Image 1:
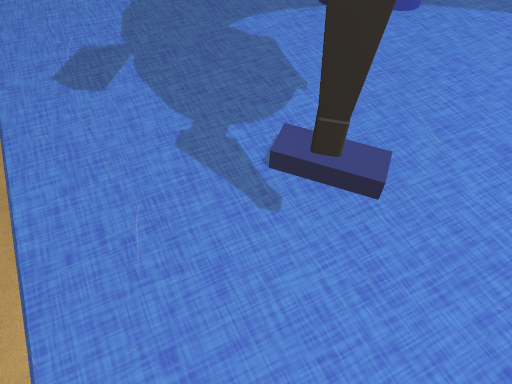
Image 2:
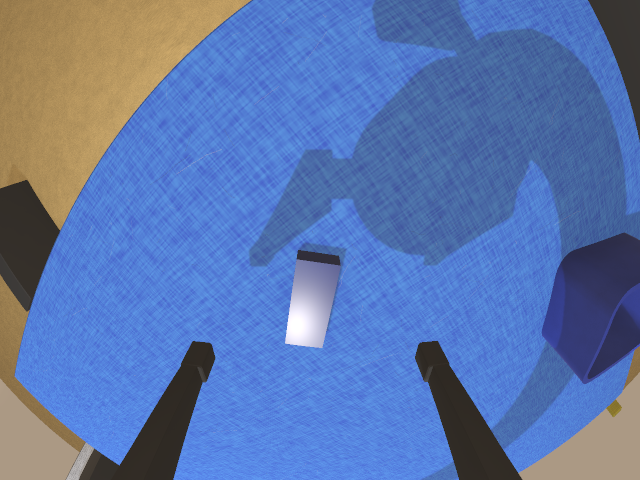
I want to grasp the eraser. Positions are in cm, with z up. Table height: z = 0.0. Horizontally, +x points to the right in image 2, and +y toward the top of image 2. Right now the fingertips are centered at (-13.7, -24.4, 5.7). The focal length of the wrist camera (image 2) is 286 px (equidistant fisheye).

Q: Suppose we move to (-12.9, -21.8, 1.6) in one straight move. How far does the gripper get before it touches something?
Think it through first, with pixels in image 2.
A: Path of the gripper's tip: (315, 355) to (330, 259)
Height above the table: 5.7 cm to 1.6 cm
Nothing is in the way.
Answer: All the way
